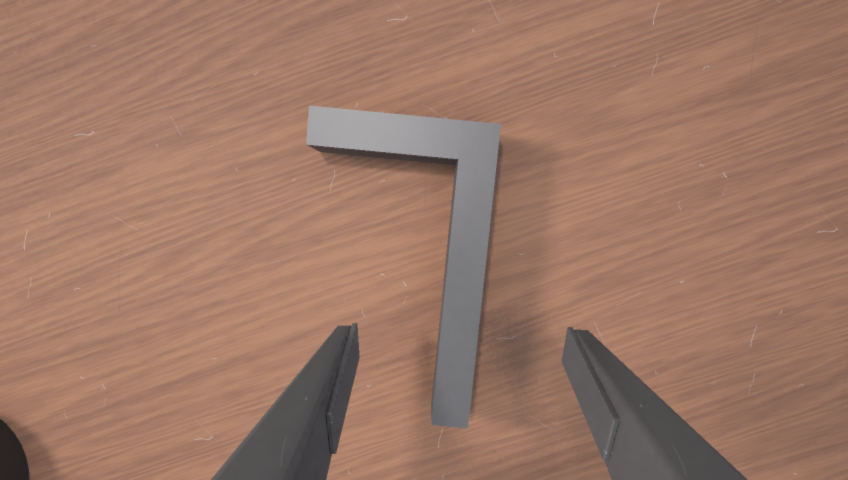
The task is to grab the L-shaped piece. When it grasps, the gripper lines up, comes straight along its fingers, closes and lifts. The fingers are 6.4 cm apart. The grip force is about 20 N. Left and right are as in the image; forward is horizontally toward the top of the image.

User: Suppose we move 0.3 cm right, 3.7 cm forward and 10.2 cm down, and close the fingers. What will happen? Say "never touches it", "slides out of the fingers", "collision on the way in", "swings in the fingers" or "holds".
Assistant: holds

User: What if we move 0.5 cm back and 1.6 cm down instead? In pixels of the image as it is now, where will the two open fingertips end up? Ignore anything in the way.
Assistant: [366, 339] and [549, 342]

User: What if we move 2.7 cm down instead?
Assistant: [371, 318] and [540, 321]

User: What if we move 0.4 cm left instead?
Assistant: [346, 340] and [551, 343]

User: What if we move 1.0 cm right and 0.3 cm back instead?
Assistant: [390, 350] and [596, 354]

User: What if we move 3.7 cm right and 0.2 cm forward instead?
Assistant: [476, 335] and [683, 339]

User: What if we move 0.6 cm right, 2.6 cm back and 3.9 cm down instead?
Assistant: [391, 372] and [547, 376]

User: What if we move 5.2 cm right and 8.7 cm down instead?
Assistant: [486, 288] and [610, 291]

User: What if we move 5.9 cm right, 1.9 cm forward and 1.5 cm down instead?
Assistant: [535, 274] and [723, 277]
